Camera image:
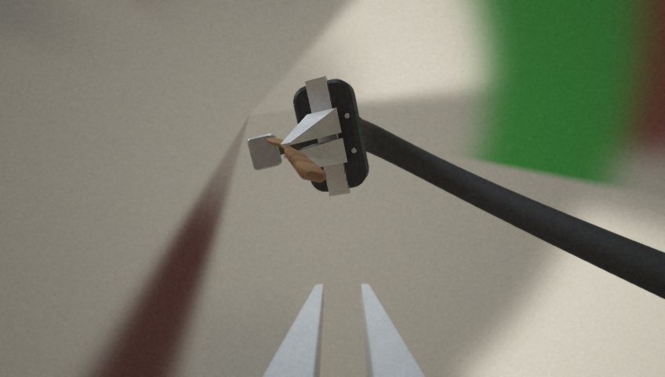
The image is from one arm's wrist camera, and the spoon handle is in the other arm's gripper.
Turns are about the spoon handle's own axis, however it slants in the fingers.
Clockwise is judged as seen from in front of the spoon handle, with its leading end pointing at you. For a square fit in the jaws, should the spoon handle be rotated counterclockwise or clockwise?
counterclockwise

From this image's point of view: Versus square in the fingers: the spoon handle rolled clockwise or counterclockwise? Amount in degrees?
26° clockwise
